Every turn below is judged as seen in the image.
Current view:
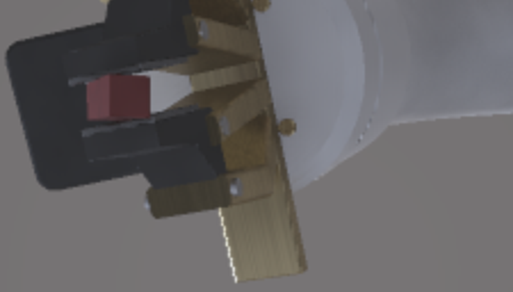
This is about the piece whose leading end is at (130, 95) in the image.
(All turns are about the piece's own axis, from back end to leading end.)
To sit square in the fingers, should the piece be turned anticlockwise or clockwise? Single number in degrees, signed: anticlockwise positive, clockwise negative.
14

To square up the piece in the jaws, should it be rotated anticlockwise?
Yes
